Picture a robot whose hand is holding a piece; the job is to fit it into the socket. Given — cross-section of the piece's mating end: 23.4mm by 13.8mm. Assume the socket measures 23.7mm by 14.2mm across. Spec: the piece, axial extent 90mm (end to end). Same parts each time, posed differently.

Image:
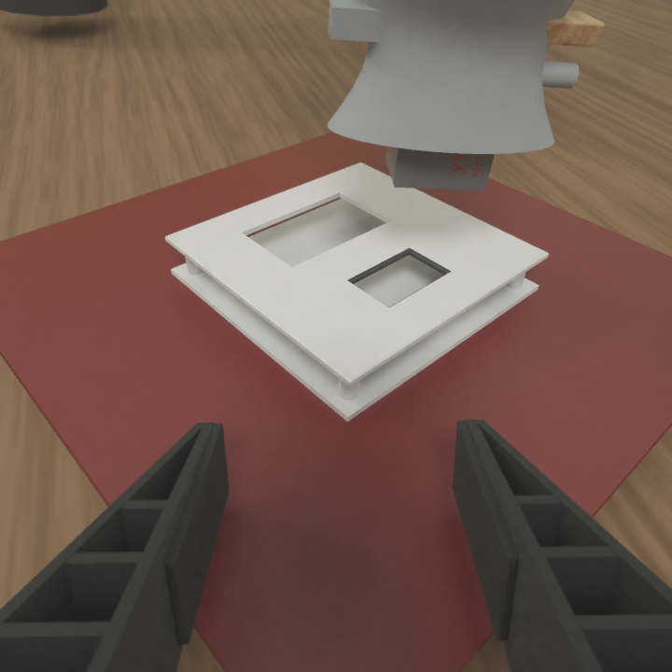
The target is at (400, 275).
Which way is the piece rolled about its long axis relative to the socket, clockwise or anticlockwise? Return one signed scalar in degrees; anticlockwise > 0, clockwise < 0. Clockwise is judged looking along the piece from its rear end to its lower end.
-39
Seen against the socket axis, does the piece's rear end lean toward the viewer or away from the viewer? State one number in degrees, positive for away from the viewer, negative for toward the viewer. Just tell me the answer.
3
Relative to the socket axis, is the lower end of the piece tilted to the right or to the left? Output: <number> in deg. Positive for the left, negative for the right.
2
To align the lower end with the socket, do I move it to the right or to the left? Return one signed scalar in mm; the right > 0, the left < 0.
-5.4
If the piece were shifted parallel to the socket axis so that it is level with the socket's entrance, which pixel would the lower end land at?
(421, 263)

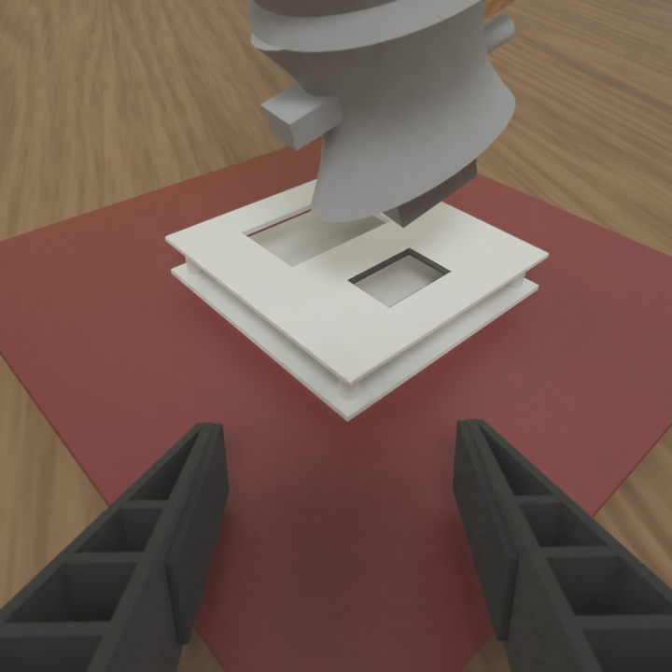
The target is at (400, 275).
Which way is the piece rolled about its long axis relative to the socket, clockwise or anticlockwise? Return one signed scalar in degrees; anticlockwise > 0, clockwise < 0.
-8
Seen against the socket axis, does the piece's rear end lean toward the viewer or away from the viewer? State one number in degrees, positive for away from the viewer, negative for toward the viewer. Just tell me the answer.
-15
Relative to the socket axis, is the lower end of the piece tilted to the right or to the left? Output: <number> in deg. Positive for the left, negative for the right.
-13
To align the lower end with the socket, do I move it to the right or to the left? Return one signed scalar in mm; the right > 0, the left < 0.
-2.7
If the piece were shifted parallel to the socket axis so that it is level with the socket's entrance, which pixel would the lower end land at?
(409, 282)

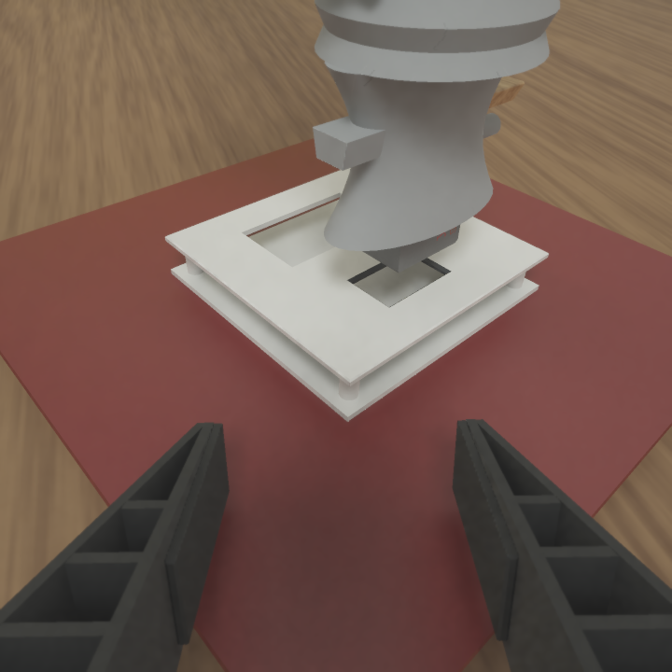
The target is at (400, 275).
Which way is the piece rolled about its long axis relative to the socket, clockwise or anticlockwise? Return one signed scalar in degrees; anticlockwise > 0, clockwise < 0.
-1
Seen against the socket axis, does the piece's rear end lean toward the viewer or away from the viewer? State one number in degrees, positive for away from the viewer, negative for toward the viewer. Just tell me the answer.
0
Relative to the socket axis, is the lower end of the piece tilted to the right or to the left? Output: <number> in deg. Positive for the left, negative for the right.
-1
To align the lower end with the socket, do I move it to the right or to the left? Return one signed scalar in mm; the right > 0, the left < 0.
-1.5
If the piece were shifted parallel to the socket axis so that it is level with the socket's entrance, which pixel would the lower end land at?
(405, 273)

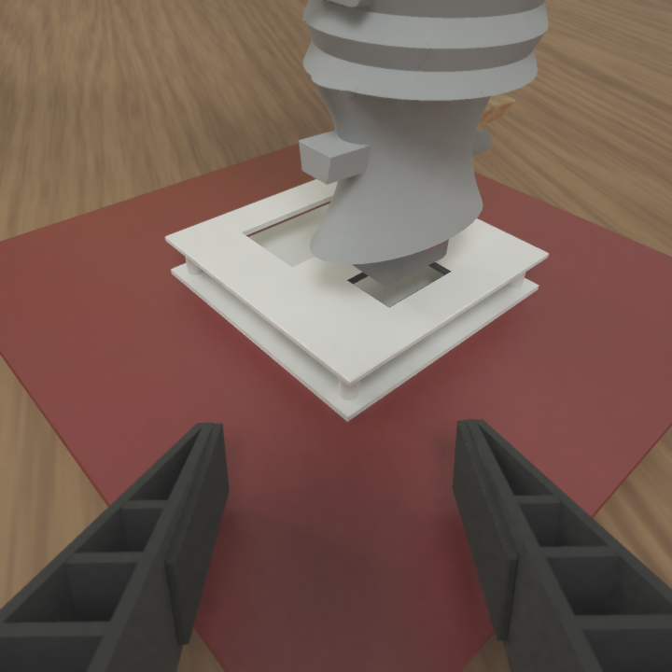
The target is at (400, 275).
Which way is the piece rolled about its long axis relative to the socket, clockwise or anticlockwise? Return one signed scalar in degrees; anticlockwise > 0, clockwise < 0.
-2
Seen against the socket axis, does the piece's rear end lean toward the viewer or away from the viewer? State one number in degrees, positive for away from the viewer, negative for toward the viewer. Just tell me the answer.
1
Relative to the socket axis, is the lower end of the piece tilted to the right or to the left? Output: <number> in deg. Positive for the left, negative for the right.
0
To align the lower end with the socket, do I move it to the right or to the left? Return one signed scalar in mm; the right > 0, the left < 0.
1.2
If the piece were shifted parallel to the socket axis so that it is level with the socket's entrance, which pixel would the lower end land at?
(395, 278)

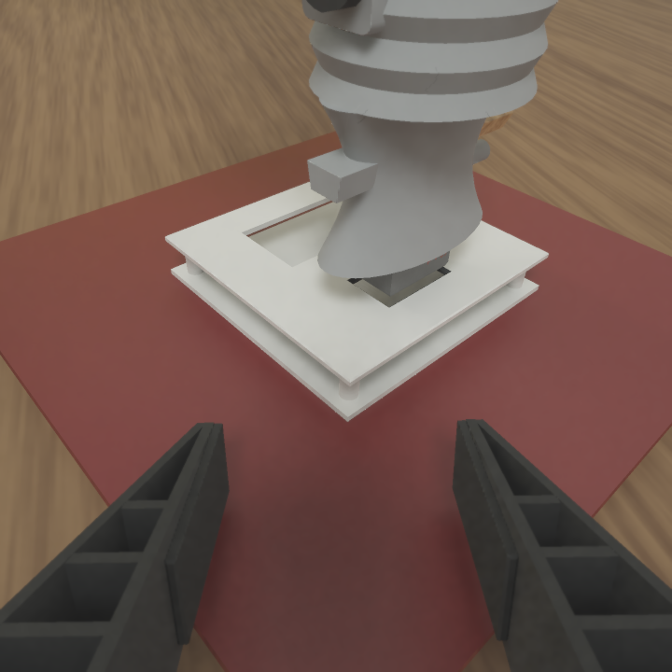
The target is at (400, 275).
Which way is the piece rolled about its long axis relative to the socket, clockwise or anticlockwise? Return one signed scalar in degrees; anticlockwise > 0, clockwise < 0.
0
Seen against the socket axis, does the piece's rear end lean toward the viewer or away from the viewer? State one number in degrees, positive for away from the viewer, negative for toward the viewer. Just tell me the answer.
0
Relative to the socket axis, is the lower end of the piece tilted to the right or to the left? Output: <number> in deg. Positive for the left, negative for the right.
0
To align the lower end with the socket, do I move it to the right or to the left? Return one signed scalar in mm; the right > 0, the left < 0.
0.0
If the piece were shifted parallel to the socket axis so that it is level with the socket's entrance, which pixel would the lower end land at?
(400, 275)

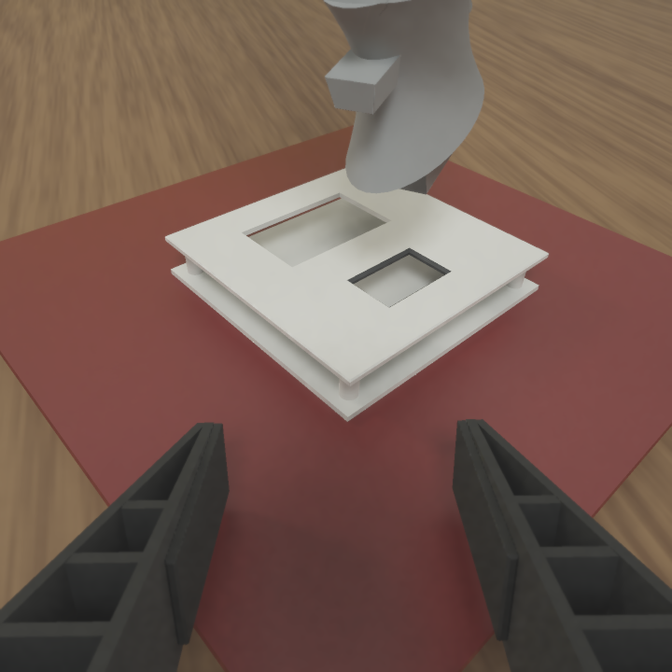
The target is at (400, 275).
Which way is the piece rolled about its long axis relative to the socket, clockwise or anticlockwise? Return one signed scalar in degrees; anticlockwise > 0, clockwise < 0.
19
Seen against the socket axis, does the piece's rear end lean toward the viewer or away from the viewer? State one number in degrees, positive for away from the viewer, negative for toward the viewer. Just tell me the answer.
-12
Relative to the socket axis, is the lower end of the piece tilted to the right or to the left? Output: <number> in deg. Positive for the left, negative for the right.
-8
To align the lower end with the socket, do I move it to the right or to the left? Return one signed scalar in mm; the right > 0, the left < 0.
-1.4
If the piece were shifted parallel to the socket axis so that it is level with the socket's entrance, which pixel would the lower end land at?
(407, 257)

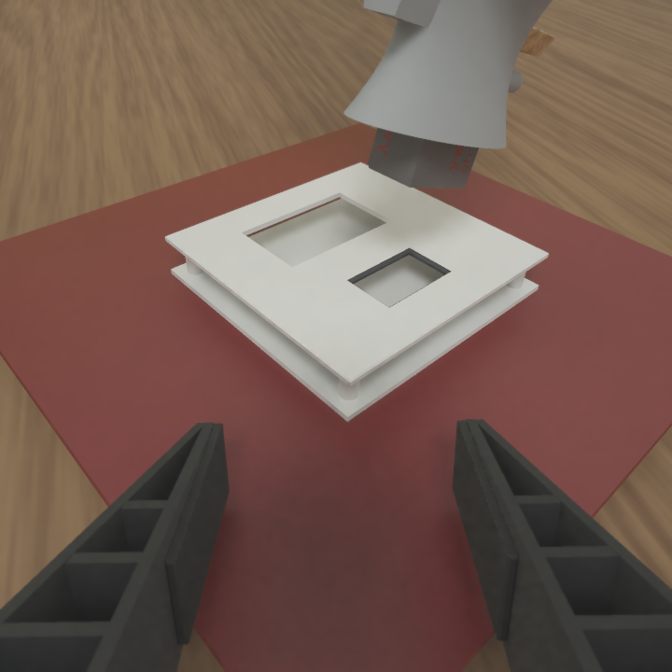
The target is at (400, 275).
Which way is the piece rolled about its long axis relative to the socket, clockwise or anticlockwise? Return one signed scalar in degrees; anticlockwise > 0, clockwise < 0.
0
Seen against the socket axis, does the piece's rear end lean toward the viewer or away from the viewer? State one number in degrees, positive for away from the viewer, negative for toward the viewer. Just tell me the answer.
15
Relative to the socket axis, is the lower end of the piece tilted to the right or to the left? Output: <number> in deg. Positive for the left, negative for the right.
11
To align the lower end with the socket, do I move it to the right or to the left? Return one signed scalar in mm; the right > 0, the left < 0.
-1.2
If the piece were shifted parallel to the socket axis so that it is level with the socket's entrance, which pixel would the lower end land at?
(405, 271)

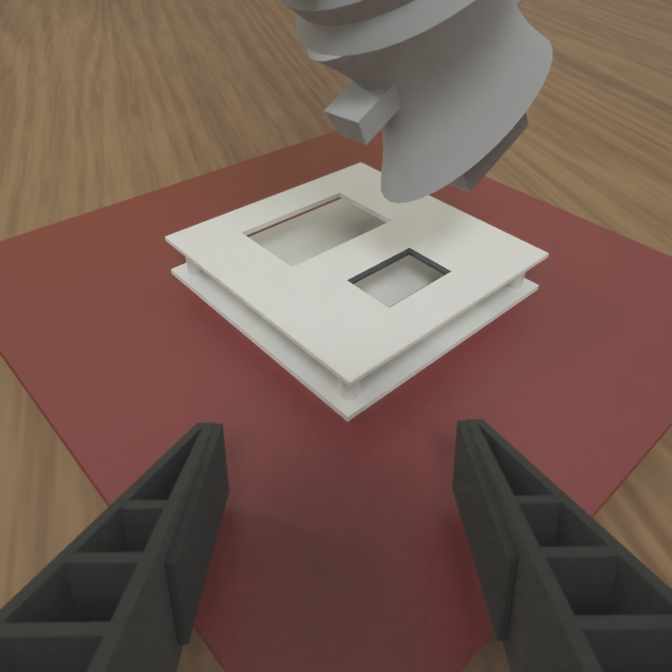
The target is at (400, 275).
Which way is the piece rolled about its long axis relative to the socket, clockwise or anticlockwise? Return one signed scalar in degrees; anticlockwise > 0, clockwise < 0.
-2
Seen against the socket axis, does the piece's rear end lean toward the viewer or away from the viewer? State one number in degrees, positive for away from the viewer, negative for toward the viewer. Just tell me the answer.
-22
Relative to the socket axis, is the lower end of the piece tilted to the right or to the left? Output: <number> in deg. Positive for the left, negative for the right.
-22
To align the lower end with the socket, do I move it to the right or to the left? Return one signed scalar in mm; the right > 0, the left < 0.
-15.1
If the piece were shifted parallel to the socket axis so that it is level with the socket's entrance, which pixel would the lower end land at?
(457, 260)
